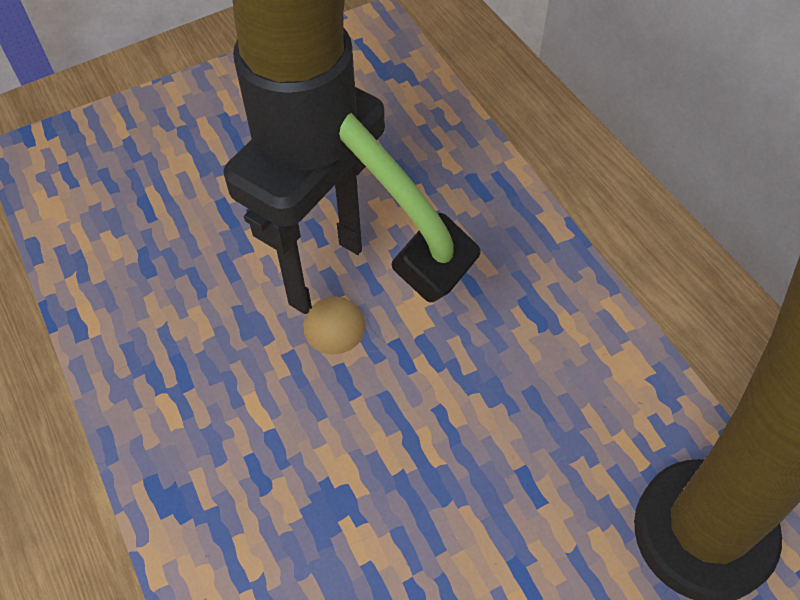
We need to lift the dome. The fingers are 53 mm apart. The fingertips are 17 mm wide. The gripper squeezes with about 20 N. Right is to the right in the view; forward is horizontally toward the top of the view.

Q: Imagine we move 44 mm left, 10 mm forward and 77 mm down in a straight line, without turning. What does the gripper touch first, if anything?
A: The table
